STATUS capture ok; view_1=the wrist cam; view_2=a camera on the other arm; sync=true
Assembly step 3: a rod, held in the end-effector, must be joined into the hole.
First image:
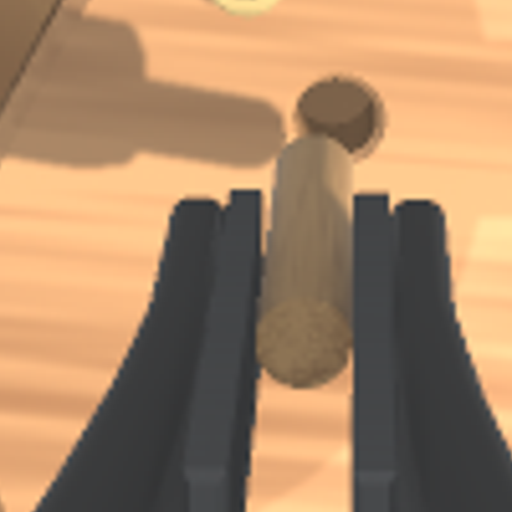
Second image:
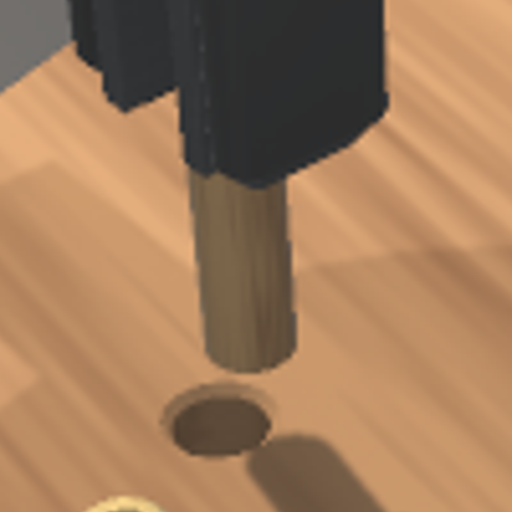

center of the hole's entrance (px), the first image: (335, 120)
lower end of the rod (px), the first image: (314, 172)
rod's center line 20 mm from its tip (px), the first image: (308, 274)
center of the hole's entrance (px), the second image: (220, 419)
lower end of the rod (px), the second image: (250, 343)
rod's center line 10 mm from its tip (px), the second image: (240, 220)
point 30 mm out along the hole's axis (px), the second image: (181, 28)
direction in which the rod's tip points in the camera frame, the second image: [0.06, 0.66, 0.75]
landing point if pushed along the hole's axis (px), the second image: (257, 420)
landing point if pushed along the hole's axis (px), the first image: (313, 143)

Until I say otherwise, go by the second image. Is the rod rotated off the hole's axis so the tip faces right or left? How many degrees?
0°

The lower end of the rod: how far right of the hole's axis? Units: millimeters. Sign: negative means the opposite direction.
3

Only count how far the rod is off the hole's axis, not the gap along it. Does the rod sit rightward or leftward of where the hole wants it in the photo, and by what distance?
Rightward, 3 mm

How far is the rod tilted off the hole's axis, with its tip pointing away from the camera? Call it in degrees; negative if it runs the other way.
3

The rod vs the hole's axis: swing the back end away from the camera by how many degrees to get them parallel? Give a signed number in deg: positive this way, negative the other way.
3

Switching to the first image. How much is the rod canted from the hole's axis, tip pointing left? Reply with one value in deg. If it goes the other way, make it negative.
-2

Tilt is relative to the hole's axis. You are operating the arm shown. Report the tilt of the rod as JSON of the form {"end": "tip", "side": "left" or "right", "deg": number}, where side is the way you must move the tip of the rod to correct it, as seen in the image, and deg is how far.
{"end": "tip", "side": "left", "deg": 2}
